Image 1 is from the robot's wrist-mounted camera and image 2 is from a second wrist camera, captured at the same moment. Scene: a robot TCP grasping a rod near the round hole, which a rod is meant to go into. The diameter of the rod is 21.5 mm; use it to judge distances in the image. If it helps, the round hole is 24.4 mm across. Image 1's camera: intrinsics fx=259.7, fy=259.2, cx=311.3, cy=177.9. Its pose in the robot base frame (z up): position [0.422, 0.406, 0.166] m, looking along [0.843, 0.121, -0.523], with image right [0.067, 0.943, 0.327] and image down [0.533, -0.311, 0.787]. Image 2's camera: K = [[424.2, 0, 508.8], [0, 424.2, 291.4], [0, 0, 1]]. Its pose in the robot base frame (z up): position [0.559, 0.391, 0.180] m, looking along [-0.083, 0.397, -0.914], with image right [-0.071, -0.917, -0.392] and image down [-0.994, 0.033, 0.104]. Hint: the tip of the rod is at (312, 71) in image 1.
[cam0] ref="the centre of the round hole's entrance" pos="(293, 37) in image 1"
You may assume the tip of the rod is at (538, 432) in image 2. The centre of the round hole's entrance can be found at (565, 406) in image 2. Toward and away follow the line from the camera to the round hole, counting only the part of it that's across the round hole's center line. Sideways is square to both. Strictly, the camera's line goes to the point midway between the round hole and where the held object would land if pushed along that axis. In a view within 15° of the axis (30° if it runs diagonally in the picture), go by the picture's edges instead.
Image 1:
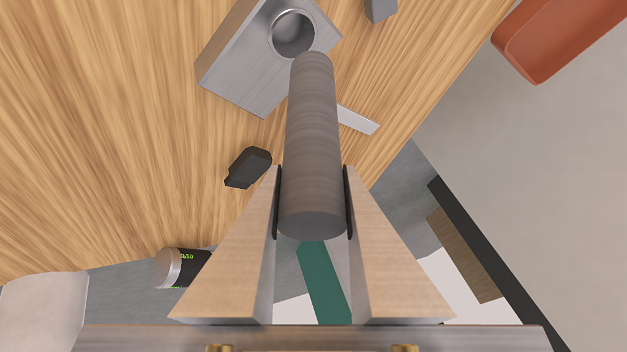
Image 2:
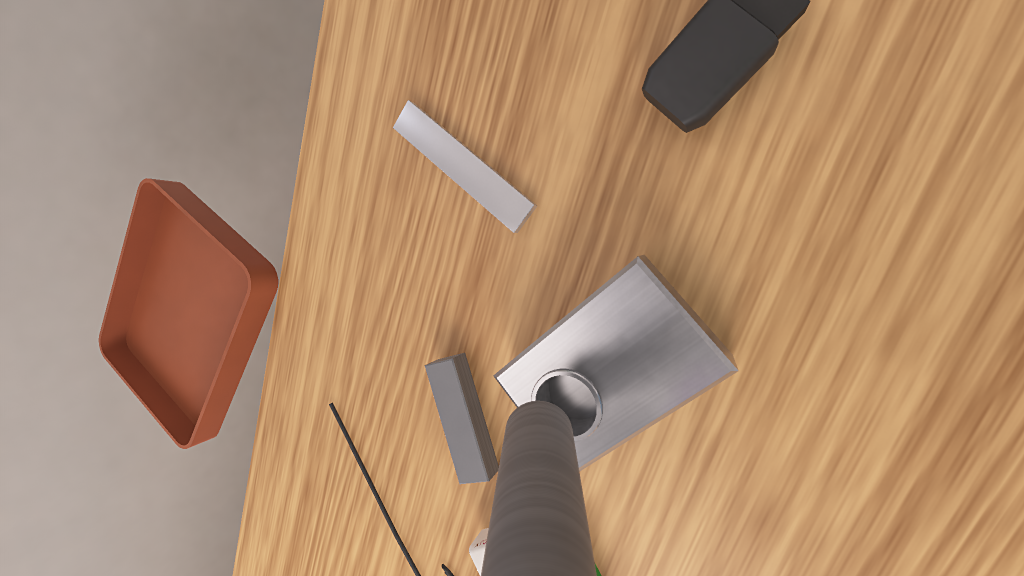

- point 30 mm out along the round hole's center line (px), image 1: (311, 67)
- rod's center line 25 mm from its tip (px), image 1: (312, 103)
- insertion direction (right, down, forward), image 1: [-0.33, -0.79, 0.52]
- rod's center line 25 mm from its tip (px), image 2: (538, 477)
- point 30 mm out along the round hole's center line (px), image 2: (539, 439)
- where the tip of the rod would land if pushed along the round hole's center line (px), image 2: (564, 400)
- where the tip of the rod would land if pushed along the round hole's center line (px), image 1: (294, 40)
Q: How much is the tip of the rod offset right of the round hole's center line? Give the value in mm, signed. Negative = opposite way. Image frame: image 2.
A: -0.3
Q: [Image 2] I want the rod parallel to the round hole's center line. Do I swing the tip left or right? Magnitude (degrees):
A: 19° right
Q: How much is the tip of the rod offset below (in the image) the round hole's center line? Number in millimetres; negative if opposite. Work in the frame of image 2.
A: -2.1
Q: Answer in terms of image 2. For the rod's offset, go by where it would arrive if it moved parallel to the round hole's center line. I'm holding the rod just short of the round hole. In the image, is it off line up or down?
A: up
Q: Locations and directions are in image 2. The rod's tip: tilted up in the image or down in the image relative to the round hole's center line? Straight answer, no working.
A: up
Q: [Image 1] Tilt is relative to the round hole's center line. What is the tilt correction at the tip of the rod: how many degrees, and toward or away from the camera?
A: 11° toward the camera
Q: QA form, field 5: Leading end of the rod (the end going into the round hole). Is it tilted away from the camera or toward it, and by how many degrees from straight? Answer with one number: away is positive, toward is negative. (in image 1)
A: 11°
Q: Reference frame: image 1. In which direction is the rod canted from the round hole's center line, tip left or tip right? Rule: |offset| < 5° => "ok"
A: right
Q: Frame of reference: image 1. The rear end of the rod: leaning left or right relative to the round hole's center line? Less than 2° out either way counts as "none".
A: left
